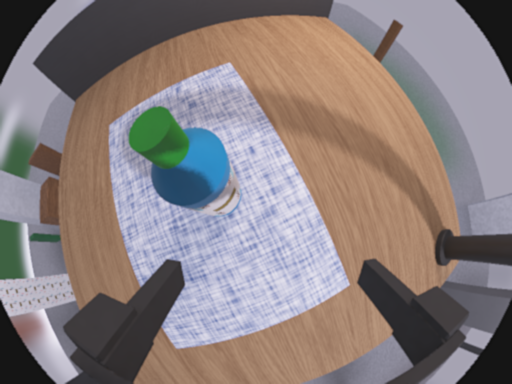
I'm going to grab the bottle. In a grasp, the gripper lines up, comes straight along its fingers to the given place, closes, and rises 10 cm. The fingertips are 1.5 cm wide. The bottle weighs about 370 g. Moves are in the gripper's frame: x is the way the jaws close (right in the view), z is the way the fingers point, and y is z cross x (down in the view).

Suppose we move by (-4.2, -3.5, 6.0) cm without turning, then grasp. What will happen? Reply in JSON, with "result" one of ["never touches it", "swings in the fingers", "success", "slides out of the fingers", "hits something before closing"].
{"result": "hits something before closing"}

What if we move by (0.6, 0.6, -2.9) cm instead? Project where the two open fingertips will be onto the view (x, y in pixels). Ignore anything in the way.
(175, 324) and (391, 310)

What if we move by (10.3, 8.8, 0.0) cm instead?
(333, 350) and (410, 321)
